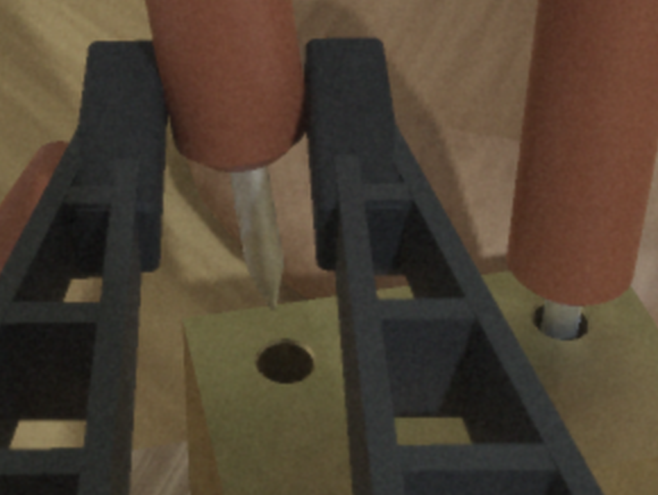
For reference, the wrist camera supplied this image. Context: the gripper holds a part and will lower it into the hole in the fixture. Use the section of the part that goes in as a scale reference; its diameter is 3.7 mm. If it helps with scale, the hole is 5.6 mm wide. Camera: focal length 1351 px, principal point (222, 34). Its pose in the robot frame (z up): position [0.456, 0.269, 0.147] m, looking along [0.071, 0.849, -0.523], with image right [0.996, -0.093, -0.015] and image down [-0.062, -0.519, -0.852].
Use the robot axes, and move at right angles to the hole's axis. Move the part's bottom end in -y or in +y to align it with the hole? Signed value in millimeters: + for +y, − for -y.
-0.3
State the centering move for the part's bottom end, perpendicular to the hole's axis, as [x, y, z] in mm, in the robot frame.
[1.3, -0.3, 0.0]
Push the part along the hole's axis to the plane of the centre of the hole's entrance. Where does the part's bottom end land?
(272, 359)
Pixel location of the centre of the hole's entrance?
(285, 360)
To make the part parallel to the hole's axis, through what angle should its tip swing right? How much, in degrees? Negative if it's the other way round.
-8
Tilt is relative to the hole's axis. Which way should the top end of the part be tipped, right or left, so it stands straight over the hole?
It should be tipped right.
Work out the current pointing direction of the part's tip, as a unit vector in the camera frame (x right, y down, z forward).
[0.16, 0.88, 0.45]
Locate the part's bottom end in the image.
(272, 308)
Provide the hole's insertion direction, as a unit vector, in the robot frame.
[0.00, 0.00, -1.00]
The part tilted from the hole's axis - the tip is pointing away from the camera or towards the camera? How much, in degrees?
towards, 4°
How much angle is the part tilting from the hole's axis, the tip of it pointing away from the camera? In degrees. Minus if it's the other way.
-4
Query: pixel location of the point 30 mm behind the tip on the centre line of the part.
(225, 41)
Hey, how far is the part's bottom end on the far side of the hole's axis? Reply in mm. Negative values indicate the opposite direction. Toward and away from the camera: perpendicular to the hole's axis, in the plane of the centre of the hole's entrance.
0.1
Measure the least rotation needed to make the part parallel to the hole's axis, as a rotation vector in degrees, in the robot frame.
[5, 8, 0]
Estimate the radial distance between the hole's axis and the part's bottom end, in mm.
1.3 mm
